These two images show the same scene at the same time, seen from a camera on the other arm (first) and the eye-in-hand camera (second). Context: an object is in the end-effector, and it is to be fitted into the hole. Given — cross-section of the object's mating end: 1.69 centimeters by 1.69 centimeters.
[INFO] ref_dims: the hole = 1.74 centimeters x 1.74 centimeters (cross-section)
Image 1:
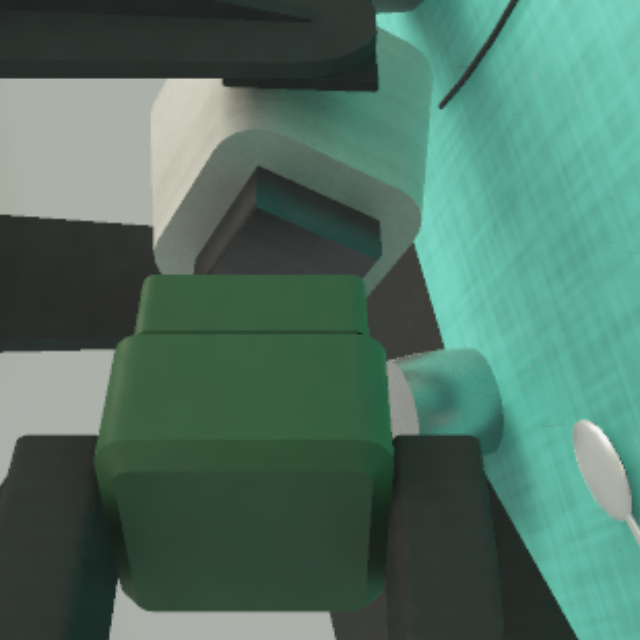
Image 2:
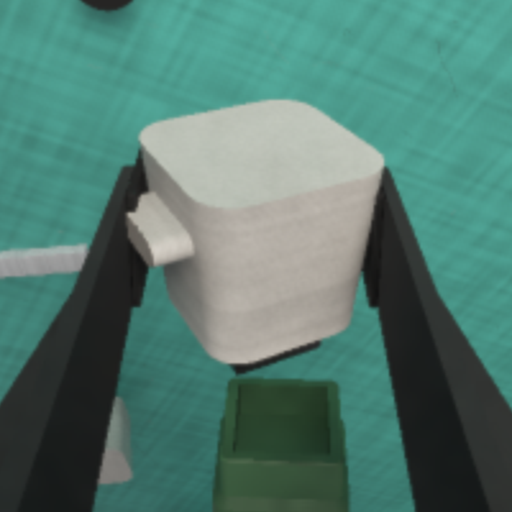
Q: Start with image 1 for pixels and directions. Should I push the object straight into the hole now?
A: Not yet. Twist the object 29.7 degrees clockwise, as seen from its back end. Shift the object 3 mm left and 5 mm towards the camera. Then slide it straight in.

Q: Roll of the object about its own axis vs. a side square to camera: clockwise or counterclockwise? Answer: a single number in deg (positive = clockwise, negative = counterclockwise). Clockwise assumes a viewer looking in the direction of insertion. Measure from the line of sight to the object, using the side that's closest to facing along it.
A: -27.7

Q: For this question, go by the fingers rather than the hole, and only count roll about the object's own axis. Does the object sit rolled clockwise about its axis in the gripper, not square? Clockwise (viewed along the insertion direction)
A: No
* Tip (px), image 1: (285, 279)
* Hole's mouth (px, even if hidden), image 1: (257, 349)
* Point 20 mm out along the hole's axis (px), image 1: (263, 227)
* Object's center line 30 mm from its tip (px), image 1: (288, 135)
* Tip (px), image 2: (257, 336)
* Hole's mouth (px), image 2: (282, 417)
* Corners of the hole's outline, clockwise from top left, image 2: (238, 383), (327, 386), (330, 454), (232, 451)
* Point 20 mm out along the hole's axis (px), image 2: (284, 328)
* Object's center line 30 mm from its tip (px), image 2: (258, 190)
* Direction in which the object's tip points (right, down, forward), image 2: [0.00, 0.93, 0.36]
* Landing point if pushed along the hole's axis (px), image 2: (256, 407)
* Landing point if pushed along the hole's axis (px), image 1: (282, 381)
